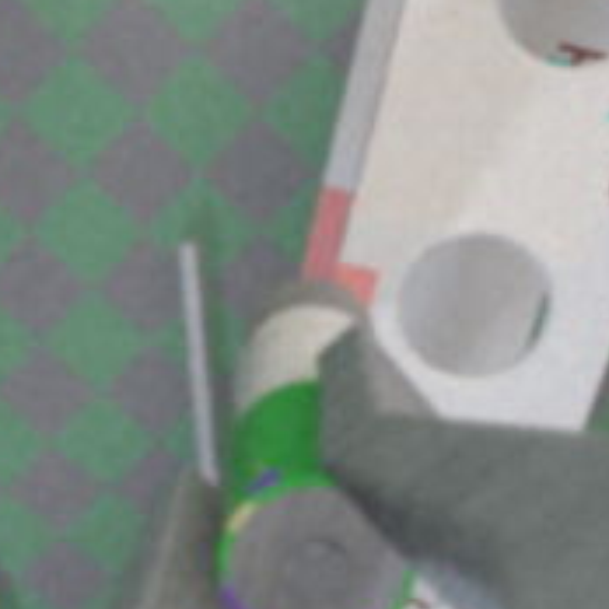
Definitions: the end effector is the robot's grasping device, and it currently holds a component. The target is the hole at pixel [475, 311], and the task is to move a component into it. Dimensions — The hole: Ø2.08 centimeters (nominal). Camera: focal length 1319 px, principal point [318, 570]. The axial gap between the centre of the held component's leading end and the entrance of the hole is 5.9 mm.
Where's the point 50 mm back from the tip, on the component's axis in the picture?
[315, 499]
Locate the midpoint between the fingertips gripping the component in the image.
[314, 474]
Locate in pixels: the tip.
[309, 342]
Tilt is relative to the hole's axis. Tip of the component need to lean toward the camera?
Yes
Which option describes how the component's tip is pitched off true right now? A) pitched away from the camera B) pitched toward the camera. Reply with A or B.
A
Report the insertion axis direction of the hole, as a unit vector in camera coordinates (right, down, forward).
[-0.05, -0.51, 0.86]
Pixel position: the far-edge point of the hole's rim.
[491, 378]
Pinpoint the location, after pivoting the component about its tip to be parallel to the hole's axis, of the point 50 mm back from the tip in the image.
[329, 519]
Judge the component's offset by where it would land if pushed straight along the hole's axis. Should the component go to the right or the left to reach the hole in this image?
The right
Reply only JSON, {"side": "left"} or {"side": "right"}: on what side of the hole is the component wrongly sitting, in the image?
{"side": "left"}
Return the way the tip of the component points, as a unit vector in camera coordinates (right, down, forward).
[-0.02, -0.47, 0.88]
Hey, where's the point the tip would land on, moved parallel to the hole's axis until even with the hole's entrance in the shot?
[307, 327]
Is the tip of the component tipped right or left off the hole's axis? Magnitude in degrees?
right, 1 degree
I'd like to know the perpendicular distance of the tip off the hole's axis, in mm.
23.5 mm
